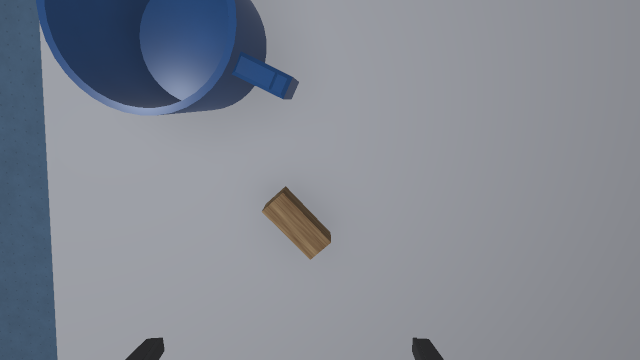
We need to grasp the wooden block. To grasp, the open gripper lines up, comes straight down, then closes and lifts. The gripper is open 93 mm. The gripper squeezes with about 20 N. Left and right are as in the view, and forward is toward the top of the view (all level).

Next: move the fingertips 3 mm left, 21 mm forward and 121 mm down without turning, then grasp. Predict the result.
A finger catches its edge, and pushes it aside.

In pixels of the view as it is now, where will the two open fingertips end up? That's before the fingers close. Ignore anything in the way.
(235, 196) and (364, 196)

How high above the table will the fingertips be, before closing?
11 mm
